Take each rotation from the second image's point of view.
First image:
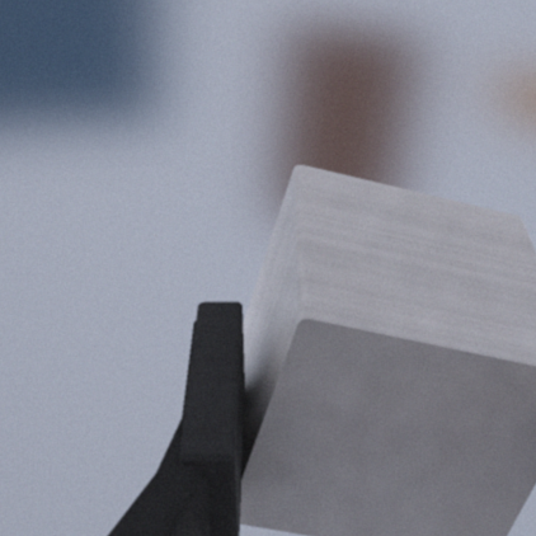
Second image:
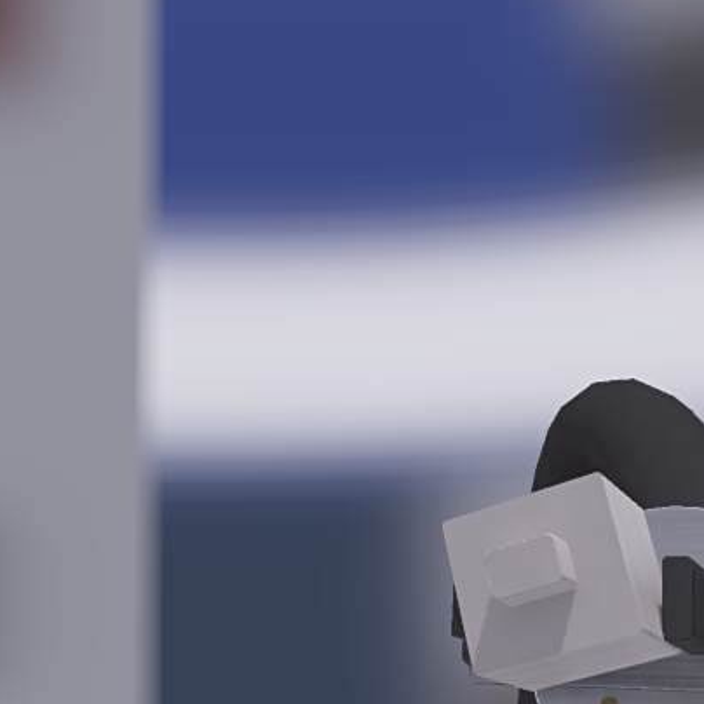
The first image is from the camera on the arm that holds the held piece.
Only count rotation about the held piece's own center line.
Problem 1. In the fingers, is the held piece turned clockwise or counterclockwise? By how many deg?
16° counterclockwise
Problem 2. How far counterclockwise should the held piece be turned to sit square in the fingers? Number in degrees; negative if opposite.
-16
